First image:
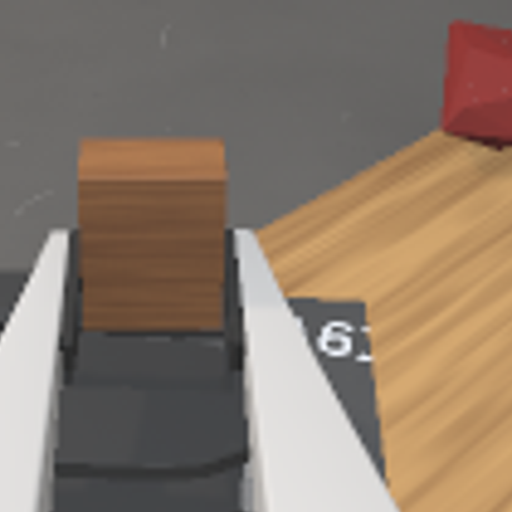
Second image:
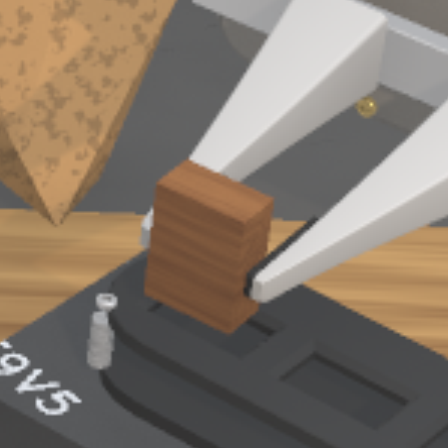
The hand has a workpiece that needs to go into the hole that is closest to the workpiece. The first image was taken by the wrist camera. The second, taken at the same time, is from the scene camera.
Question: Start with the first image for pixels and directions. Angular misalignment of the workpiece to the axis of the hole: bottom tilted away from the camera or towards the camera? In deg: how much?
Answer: Towards, 2.5°
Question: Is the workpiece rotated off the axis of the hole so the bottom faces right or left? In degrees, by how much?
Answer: 0.0°
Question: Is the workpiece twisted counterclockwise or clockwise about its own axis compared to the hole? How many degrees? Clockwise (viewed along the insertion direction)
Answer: Counterclockwise, 3.1°
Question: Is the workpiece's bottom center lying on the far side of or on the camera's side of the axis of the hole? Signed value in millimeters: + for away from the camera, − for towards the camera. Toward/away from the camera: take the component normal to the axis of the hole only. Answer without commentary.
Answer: 5
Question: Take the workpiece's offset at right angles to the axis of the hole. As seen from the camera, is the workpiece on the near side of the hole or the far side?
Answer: far
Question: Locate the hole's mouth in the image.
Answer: (148, 350)
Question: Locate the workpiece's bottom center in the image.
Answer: (152, 307)
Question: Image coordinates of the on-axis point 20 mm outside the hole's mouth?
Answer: (148, 251)
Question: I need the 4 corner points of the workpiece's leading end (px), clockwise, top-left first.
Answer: (87, 286), (217, 285), (220, 330), (84, 330)
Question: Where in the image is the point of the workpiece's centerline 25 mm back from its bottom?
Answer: (152, 174)
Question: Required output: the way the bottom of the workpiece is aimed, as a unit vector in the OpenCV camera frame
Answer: [0.02, 0.85, 0.53]
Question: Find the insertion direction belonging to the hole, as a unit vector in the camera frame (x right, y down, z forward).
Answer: [0.02, 0.82, 0.57]
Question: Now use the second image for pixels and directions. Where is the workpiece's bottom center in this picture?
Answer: (201, 302)
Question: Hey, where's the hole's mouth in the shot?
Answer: (212, 314)
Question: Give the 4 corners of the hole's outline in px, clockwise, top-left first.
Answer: (146, 303), (185, 277), (277, 324), (238, 352)
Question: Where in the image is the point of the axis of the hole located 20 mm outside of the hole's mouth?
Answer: (224, 233)
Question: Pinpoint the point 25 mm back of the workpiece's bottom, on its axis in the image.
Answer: (213, 201)
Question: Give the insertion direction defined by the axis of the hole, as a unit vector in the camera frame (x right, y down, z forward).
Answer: [-0.13, 0.79, 0.60]
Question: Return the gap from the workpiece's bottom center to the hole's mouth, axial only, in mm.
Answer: 5 mm
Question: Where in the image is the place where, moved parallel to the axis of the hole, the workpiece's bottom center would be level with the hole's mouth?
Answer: (197, 322)
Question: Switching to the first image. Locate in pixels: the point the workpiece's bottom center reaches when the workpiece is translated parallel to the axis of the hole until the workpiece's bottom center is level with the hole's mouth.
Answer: (152, 331)
